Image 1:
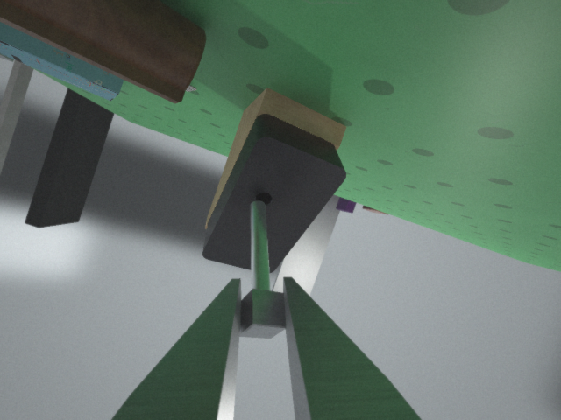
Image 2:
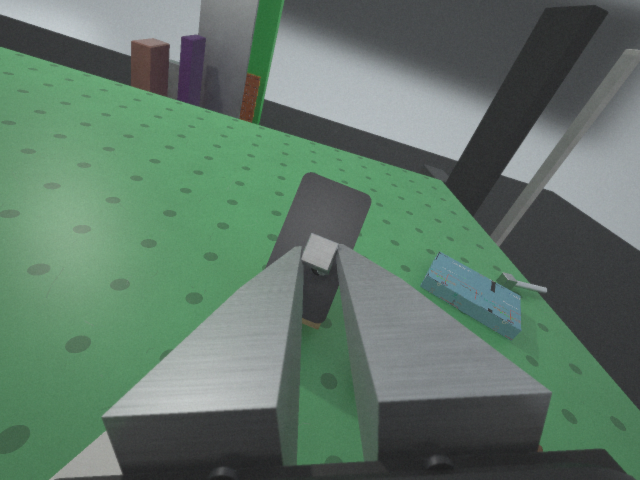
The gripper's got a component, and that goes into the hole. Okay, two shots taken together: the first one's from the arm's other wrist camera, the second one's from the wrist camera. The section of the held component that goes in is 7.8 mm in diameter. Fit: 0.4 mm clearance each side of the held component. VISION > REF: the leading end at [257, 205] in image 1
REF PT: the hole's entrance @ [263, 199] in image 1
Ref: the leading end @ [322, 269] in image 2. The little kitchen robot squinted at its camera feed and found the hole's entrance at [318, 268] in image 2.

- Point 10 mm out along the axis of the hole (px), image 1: [264, 212]
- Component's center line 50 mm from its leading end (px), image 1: [261, 301]
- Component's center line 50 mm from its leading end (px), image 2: [320, 256]
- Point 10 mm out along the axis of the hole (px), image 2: [317, 269]
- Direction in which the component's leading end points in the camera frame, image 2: [0.03, 0.22, 0.98]
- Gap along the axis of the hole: 6 mm
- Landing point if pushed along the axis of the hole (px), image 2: [322, 269]
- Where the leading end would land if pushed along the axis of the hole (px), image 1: [257, 199]
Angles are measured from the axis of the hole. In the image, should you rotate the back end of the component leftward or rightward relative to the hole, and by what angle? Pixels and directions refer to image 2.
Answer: Rightward, 2°
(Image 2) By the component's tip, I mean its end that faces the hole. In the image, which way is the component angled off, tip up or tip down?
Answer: Tip down
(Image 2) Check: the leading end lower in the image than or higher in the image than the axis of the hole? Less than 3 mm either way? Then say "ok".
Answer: ok
